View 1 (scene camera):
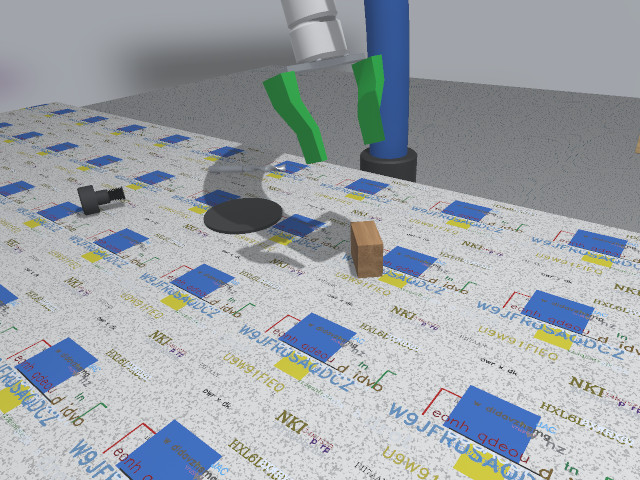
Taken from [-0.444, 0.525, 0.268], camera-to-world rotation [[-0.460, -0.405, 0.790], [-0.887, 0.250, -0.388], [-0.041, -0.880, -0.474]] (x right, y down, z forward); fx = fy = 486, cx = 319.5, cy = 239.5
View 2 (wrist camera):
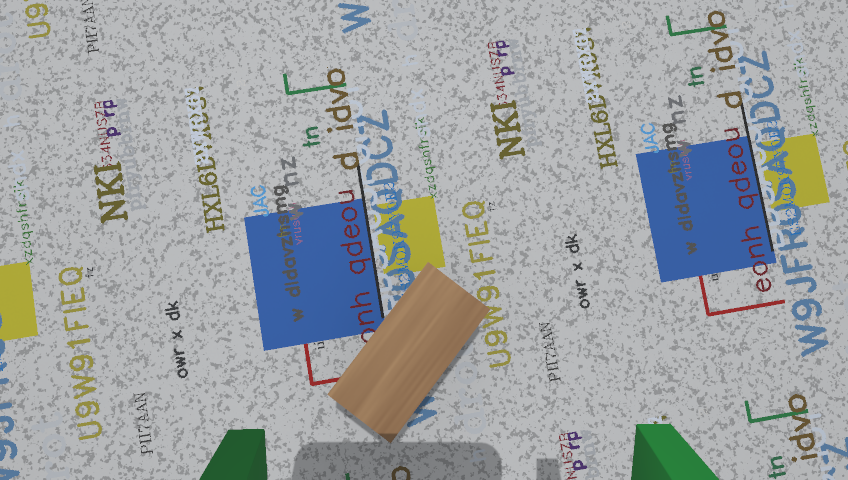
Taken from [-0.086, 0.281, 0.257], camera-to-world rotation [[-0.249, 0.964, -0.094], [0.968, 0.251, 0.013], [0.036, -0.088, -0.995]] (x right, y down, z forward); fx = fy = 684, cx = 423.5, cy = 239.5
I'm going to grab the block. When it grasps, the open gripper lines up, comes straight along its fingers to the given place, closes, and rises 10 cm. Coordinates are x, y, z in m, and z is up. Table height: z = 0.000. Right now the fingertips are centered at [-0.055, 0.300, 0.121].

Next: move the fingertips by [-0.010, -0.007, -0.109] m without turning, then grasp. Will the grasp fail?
No.
